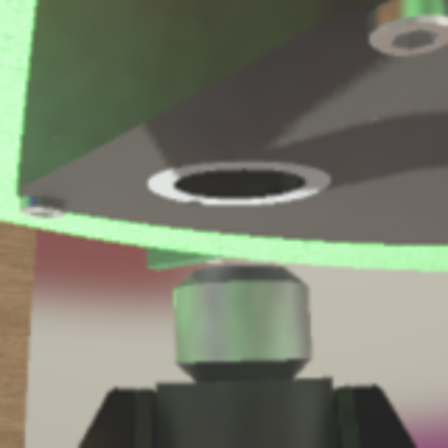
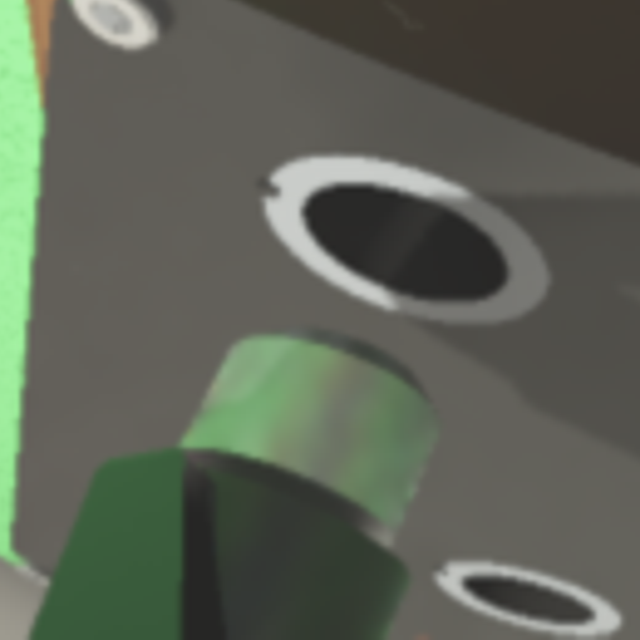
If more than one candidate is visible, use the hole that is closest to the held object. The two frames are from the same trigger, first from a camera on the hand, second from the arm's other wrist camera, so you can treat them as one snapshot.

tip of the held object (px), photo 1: (240, 270)
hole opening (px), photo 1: (239, 185)
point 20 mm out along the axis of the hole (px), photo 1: (242, 340)
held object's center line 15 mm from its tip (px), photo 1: (244, 389)
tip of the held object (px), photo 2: (347, 366)
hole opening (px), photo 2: (403, 245)
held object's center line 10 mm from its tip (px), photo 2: (291, 483)
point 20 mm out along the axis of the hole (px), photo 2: (297, 469)
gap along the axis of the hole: 11 mm
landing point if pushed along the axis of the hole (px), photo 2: (403, 245)
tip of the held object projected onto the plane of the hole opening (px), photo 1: (239, 185)

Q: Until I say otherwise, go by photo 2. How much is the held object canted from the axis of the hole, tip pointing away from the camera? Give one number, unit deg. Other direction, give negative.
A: -1
